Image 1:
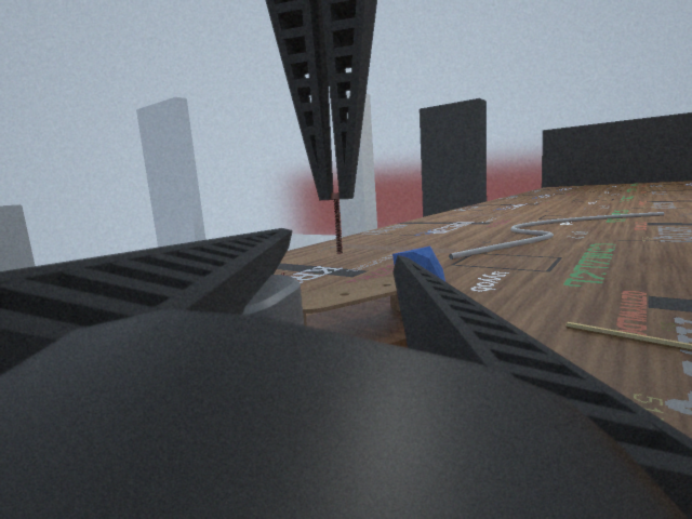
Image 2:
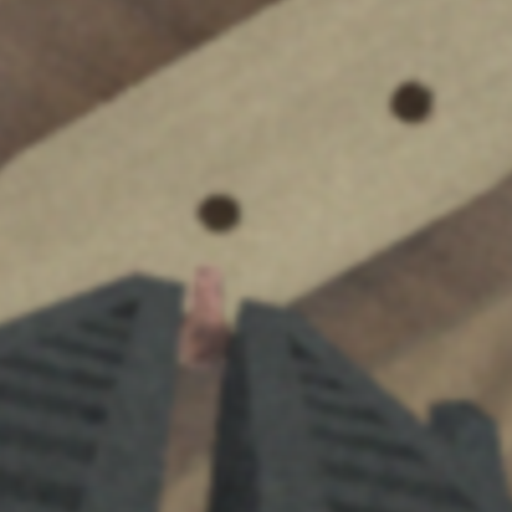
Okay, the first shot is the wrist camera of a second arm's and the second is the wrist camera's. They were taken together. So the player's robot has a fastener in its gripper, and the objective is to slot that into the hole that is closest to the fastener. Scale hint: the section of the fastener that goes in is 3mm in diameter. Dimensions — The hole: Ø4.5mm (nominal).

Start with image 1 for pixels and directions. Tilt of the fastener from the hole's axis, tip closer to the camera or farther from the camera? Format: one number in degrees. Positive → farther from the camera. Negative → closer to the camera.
-1
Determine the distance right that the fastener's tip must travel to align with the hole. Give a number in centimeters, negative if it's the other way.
0.08
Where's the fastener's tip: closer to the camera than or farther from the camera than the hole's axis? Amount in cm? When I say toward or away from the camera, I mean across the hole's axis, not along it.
0.25 cm closer
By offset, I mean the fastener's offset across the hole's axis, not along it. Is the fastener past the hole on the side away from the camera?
No
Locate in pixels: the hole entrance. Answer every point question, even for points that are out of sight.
[344, 294]
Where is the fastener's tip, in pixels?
[339, 253]
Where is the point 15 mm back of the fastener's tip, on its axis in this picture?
[337, 220]
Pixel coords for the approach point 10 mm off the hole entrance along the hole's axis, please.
[342, 272]
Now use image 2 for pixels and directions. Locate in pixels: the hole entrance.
[219, 215]
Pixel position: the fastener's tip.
[207, 278]
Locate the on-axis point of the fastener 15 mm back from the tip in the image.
[205, 311]
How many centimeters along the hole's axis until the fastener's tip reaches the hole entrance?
1.94 cm
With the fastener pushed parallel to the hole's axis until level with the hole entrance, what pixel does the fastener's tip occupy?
[212, 238]
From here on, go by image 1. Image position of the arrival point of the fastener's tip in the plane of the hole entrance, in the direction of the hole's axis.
[342, 295]
